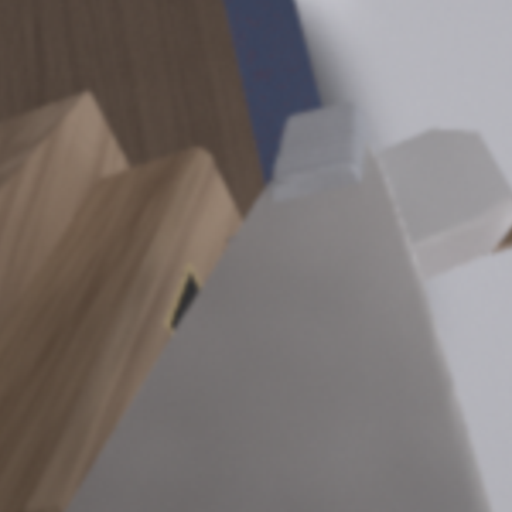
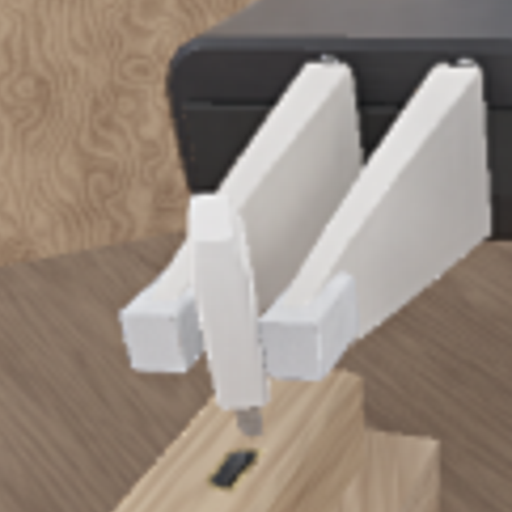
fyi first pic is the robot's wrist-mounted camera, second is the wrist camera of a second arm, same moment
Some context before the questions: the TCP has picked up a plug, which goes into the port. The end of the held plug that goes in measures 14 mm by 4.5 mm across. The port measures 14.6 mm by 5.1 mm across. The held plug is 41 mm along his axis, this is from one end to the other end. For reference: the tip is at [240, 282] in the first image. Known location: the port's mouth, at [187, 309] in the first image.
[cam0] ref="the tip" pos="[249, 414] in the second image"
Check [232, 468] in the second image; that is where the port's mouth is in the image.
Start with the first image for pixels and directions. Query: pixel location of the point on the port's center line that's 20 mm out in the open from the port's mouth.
[309, 272]
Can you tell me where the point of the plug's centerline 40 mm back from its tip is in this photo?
[491, 175]
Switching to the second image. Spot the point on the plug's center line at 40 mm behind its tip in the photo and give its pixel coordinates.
[212, 223]
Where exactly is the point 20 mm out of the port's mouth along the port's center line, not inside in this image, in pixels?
[221, 373]
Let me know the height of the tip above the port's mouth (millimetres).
10.8 mm
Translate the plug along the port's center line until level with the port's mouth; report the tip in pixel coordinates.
[254, 463]
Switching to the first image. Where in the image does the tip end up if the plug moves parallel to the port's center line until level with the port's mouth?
[173, 302]
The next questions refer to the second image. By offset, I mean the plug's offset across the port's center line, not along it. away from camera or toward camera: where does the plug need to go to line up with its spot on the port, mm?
toward camera, 1.2 mm
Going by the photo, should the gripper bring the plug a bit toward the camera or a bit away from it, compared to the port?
A bit toward the camera, 1.2 mm.
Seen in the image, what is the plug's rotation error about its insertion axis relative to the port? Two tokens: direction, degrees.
anticlockwise 23.8
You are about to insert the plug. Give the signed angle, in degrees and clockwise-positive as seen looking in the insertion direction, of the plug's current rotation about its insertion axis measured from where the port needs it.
-23.8°
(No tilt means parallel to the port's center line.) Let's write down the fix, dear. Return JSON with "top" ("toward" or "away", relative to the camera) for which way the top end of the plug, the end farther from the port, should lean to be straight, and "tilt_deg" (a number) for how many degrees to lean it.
{"top": "away", "tilt_deg": 10.2}
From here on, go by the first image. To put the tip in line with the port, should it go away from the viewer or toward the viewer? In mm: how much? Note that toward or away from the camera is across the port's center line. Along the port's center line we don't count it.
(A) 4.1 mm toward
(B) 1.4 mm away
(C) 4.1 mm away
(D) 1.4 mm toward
C
